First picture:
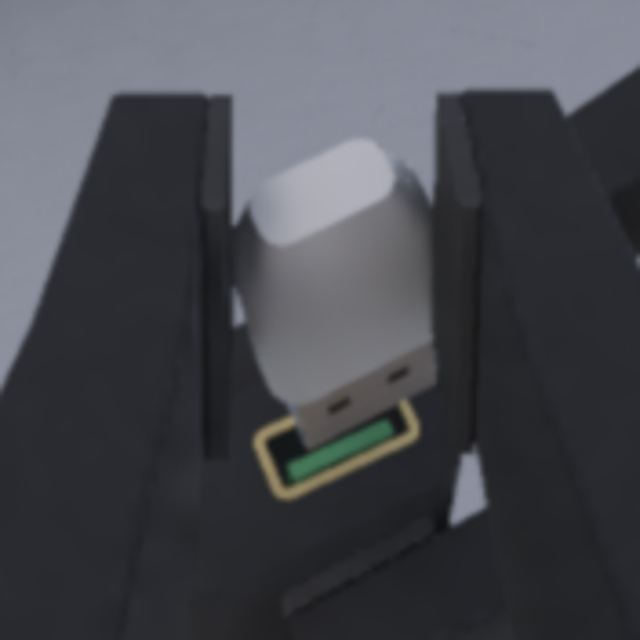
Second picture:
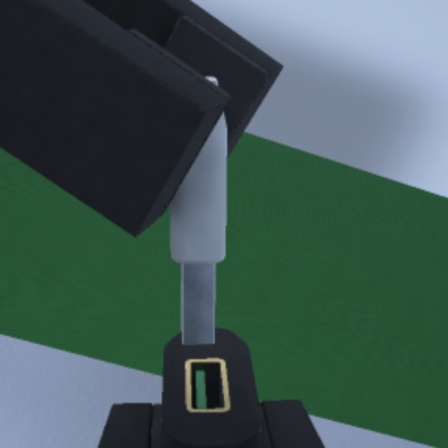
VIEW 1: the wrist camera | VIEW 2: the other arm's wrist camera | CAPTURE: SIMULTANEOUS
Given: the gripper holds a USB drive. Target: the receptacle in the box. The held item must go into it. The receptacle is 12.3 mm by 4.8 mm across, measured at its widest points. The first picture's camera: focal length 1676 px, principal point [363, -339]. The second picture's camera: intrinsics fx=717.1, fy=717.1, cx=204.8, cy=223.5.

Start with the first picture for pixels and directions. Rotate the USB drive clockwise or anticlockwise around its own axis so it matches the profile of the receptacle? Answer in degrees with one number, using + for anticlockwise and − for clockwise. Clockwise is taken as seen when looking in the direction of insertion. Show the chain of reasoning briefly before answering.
Across its leading end, its midline runs from [296, 426] to [426, 359]
Matched to the receptacle, that would run from [296, 426] to [426, 359]
So it's rolled about 0°
Answer: 0
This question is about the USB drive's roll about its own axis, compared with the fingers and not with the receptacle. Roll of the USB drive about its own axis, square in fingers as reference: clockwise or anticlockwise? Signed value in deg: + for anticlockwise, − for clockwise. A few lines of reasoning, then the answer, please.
Across its leading end, its midline runs from [296, 426] to [426, 359]
Square in the fingers, that would run from [290, 397] to [434, 387]
So it's rolled about 24° anticlockwise
Answer: 24
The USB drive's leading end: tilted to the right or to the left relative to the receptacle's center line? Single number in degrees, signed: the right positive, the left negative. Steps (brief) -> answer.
Leading end at [362, 392]
30 mm back along its center line: [329, 227]
If it were straight, that would be at [377, 207]
The difference has a component of 47.1 px to the left
At about 14.12 px/mm, that's 47.1 / 14.12 = 3.3 mm
Its rear end leans asin(3.3 / 30) = 6° that way, so its leading end points to the right
Answer: 6
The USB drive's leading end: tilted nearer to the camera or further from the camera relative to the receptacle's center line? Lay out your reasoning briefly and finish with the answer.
If it were straight, the USB drive would be seen about 24° from end-on
It's seen about 21° from end-on
Its rear end leans 24 - 21 = 3° nearer to the camera, so its leading end points further from the camera
Answer: Further
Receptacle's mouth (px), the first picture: [337, 435]
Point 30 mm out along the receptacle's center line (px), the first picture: [347, 268]
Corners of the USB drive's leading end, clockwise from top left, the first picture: [285, 401], [414, 335], [438, 383], [308, 452]
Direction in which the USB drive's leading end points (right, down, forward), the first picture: [0.08, 0.70, 0.71]
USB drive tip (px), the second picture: [197, 328]
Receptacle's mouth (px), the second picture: [206, 384]
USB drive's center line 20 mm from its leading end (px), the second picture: [197, 193]
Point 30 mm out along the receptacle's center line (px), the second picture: [207, 198]
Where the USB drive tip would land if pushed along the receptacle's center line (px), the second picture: [197, 389]
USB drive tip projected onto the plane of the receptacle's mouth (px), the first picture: [357, 445]
